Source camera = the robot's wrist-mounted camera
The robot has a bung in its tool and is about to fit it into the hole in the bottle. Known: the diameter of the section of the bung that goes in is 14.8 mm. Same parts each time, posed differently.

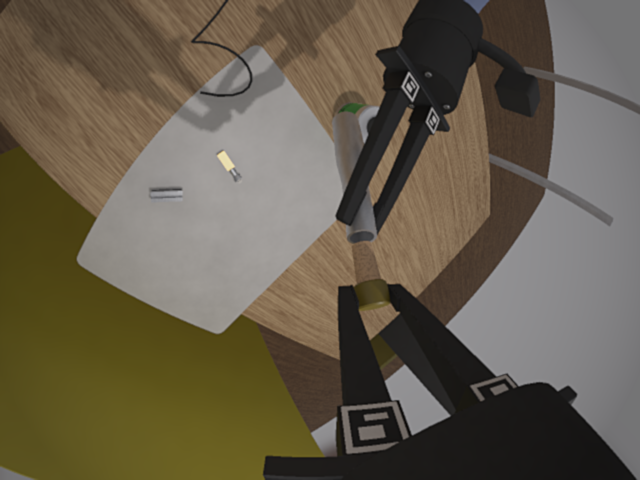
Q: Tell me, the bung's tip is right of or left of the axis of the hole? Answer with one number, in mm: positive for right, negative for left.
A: -0.9
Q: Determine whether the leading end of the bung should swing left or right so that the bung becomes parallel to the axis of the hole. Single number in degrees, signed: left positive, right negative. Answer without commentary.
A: -5.3
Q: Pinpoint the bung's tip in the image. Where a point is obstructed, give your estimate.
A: (361, 245)
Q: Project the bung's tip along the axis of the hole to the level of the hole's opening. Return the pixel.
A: (361, 241)

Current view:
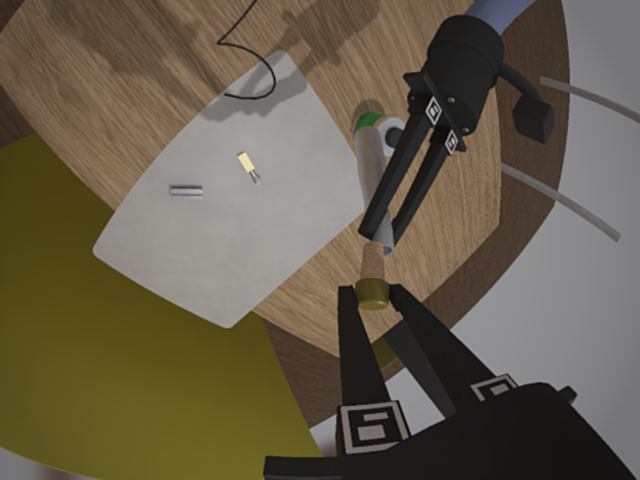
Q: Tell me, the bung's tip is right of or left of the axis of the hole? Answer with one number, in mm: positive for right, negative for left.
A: -4.5
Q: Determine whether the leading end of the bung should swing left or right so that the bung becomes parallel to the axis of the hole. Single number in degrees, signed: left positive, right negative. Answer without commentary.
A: 4.4
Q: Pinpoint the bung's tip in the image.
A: (373, 246)
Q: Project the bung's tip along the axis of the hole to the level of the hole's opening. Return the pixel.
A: (373, 245)

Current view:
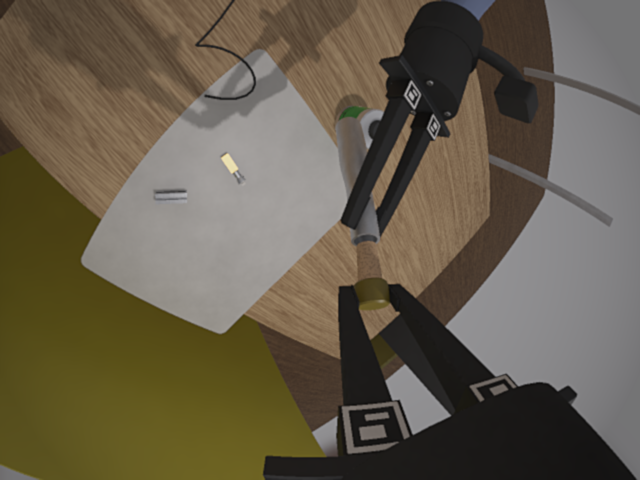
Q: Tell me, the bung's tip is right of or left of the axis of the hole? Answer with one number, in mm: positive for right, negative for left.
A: 0.0
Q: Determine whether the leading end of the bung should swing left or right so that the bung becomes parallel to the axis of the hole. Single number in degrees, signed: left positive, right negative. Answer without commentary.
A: 0.0
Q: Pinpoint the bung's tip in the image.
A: (366, 246)
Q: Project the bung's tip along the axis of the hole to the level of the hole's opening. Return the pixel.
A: (365, 240)

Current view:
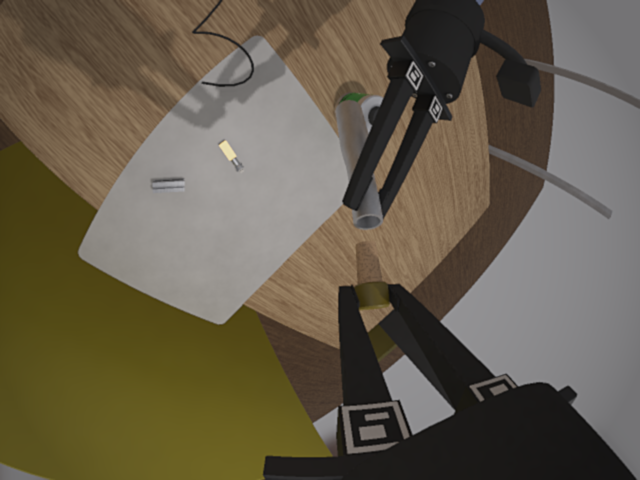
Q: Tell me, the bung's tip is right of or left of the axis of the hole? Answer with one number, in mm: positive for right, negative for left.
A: -3.5
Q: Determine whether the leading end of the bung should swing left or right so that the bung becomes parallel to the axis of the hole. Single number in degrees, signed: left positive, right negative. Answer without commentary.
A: -0.1
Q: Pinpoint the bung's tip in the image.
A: (365, 244)
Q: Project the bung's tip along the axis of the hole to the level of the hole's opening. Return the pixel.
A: (363, 226)

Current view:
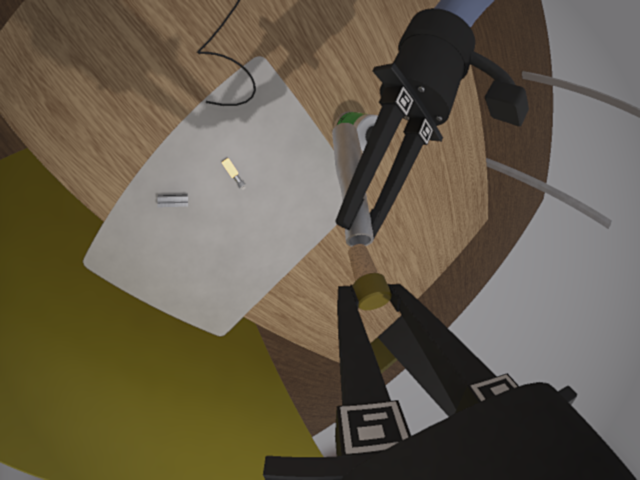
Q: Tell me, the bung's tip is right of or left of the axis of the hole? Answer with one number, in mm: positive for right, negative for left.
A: -2.3
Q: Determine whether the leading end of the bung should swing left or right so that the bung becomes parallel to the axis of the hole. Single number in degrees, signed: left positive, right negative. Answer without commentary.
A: -10.9
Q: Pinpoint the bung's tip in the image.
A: (357, 250)
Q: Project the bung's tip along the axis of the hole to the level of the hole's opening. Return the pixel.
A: (356, 240)

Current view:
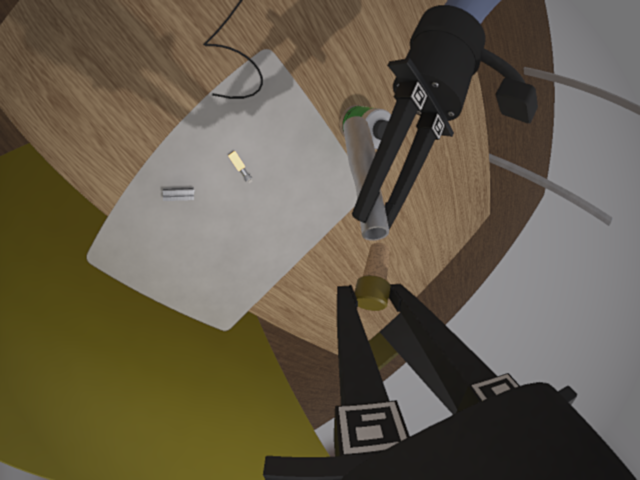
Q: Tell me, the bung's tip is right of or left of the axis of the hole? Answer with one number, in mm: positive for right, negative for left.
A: 1.5
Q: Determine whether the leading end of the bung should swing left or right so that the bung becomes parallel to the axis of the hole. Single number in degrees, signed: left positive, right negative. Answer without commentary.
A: 14.8
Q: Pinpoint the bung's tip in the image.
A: (379, 248)
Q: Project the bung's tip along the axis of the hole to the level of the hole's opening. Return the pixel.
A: (377, 232)

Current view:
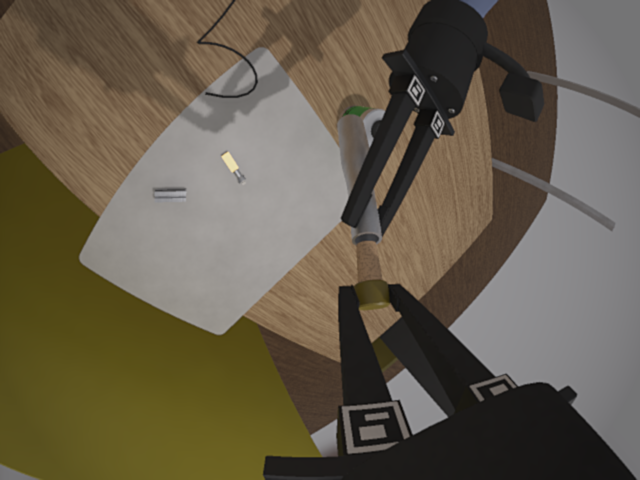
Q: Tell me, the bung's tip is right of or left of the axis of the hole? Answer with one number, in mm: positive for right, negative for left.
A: -0.8
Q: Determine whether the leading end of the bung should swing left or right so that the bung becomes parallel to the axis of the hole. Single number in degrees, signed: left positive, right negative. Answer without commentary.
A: -0.5
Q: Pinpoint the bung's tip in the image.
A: (366, 245)
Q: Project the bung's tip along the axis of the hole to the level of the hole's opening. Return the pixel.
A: (366, 242)

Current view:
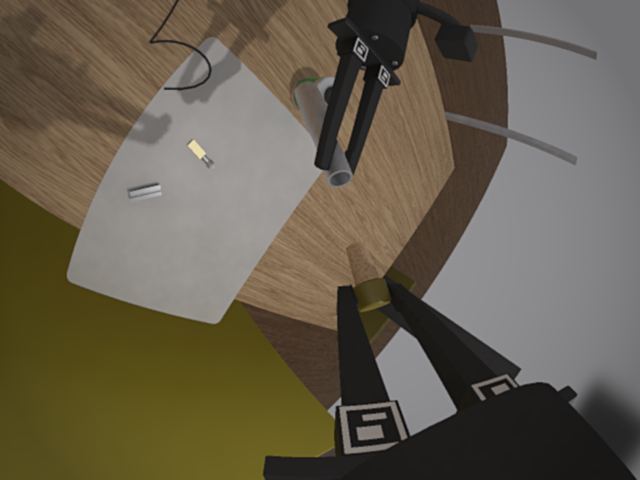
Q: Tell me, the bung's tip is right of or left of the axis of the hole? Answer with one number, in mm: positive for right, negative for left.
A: -4.5
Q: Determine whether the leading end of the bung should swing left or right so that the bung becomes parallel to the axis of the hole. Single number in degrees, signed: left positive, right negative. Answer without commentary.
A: -1.1
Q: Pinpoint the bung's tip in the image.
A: (355, 246)
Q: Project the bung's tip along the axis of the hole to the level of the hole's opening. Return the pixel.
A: (335, 184)
